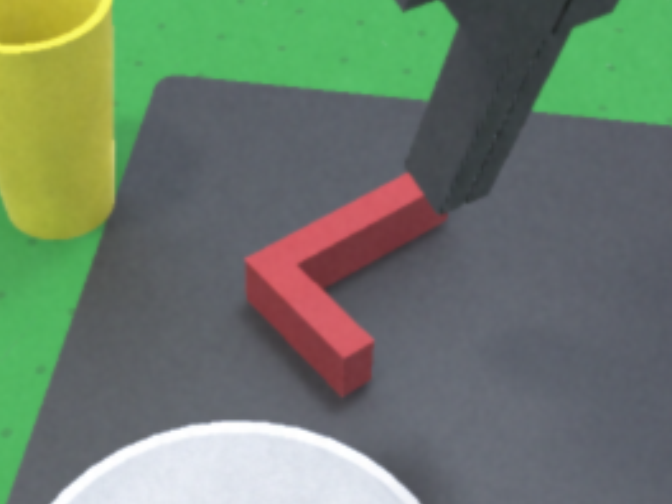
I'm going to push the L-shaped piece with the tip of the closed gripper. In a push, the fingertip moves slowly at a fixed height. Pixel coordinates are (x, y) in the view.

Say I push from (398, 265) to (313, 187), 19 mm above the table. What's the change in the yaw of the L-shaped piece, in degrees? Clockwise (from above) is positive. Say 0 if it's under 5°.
-25
